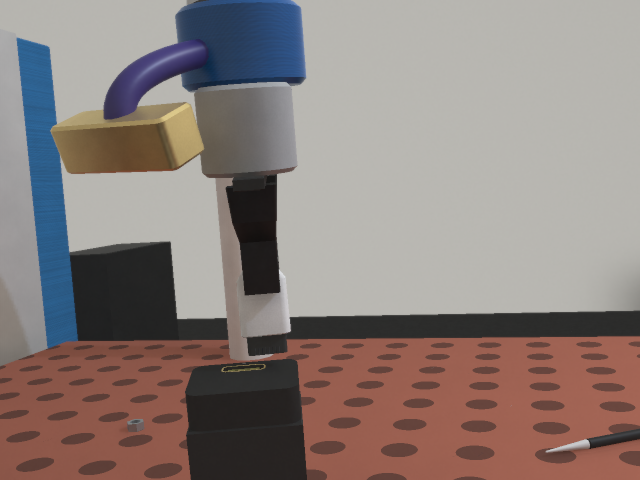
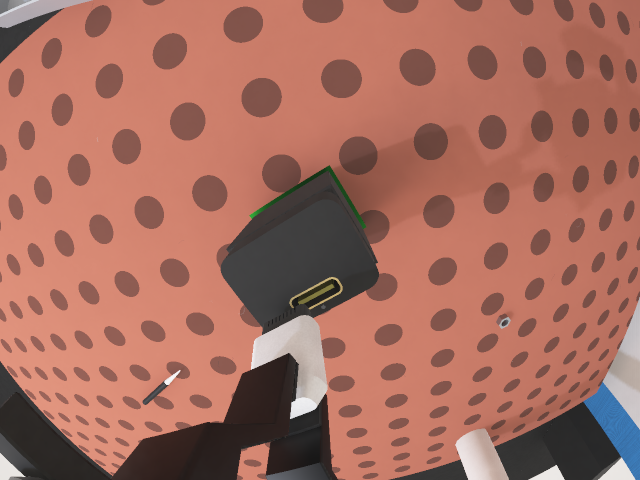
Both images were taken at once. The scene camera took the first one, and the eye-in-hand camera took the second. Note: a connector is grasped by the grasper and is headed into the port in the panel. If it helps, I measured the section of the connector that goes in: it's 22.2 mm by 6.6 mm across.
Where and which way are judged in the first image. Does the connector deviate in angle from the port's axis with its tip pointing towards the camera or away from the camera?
towards

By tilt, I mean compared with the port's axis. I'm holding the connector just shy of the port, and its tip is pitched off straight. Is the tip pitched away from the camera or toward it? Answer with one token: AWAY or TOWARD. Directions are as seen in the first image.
TOWARD

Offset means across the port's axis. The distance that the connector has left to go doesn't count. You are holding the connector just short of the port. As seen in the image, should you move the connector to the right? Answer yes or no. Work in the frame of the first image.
No

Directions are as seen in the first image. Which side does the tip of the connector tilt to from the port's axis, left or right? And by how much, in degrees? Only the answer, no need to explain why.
right, 1 deg

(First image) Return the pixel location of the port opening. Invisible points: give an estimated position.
[243, 368]

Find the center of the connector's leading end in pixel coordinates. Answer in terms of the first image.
[268, 353]

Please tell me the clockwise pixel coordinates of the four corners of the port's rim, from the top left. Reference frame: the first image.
[223, 367], [264, 364], [263, 368], [222, 372]

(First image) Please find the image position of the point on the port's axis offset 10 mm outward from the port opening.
[242, 351]

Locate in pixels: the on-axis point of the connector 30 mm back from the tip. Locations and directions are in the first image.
[262, 300]

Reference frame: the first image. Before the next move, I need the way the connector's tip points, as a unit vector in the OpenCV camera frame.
[0.10, 0.99, 0.04]

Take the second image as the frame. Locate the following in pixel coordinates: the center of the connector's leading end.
[286, 318]

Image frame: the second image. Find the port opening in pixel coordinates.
[315, 295]

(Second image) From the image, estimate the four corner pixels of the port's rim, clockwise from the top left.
[289, 301], [334, 277], [342, 289], [298, 313]

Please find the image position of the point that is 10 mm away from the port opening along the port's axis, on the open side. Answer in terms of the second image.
[315, 307]

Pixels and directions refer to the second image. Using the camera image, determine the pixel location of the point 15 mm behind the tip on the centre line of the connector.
[286, 342]

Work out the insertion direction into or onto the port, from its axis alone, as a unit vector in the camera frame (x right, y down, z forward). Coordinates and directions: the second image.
[0.01, -0.31, 0.95]

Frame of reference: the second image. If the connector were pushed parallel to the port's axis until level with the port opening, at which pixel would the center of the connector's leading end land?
[287, 309]

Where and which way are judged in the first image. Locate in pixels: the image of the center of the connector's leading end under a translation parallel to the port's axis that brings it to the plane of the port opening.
[269, 366]

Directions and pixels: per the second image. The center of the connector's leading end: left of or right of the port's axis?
left
